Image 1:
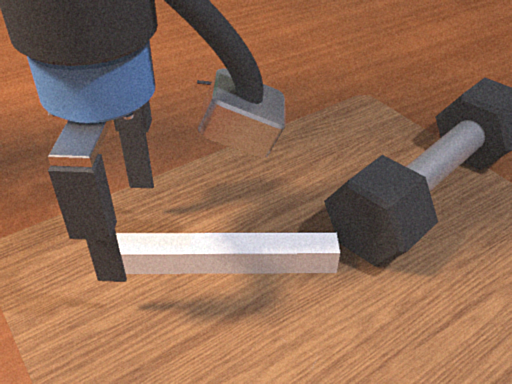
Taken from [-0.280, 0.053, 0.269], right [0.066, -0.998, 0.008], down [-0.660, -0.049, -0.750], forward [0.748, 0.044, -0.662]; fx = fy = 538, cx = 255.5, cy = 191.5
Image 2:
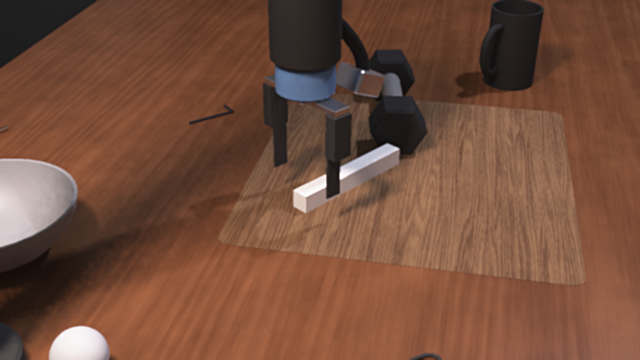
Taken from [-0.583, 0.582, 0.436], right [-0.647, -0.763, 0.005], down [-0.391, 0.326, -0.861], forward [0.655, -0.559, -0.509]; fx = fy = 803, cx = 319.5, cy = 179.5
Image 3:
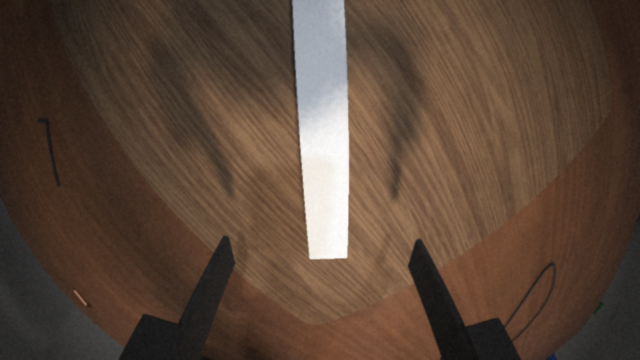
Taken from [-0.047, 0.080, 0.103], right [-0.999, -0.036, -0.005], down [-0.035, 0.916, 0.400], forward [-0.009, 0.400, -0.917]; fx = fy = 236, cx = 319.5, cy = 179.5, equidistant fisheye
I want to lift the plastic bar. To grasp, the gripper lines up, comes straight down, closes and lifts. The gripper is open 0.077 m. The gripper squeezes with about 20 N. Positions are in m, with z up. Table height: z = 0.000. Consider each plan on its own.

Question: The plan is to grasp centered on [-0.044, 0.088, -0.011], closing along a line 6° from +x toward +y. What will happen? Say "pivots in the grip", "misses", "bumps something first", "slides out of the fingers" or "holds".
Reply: bumps something first

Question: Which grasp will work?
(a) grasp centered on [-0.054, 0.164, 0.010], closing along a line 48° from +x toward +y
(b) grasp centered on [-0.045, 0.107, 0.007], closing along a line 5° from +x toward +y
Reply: (b)
